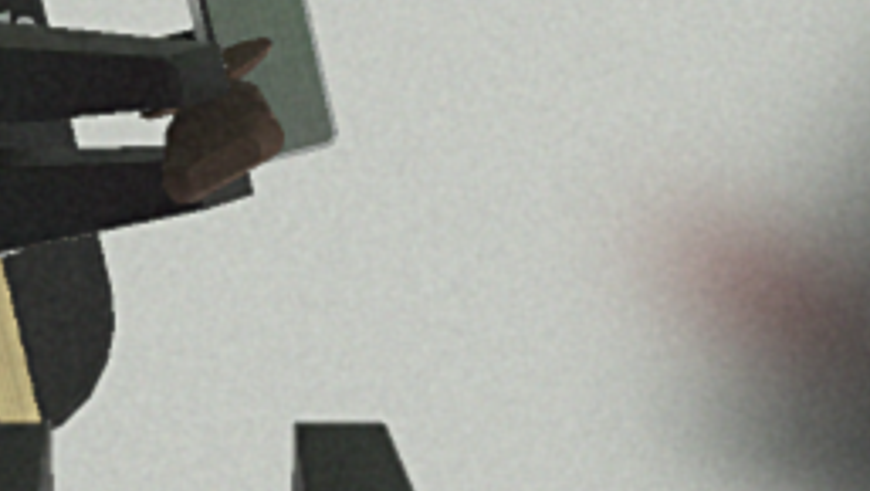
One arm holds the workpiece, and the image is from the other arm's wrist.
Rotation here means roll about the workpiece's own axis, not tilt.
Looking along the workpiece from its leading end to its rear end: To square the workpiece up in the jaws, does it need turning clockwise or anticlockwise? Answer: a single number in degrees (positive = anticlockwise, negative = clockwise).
-16

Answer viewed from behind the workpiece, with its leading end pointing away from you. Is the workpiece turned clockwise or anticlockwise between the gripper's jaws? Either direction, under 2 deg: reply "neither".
clockwise
